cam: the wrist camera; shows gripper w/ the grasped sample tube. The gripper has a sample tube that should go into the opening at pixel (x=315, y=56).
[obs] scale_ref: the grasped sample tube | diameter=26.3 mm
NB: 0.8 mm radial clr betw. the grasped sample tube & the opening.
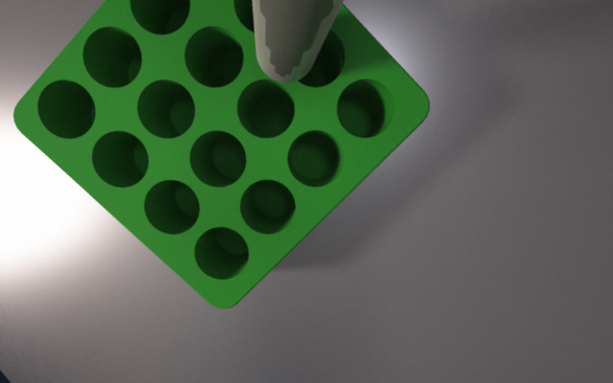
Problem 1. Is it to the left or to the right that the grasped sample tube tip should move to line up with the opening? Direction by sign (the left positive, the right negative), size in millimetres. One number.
-14
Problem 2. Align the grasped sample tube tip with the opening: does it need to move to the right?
yes
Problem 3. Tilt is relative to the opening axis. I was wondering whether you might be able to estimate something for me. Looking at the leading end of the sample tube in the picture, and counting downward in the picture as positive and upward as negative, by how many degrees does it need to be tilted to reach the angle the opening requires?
-3.4°
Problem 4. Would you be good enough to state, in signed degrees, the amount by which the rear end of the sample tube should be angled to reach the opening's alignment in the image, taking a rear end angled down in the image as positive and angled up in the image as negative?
+3.4°
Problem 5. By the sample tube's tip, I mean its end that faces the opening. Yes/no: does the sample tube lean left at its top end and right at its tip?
no
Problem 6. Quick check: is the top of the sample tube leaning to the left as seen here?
No.
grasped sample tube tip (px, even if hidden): (285, 53)
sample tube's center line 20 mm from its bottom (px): (288, 37)
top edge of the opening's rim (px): (315, 25)
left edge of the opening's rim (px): (286, 56)
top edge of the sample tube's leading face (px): (285, 26)
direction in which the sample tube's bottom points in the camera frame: [-0.12, -0.08, 0.99]
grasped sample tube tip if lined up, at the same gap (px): (316, 52)
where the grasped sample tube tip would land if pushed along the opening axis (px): (286, 57)
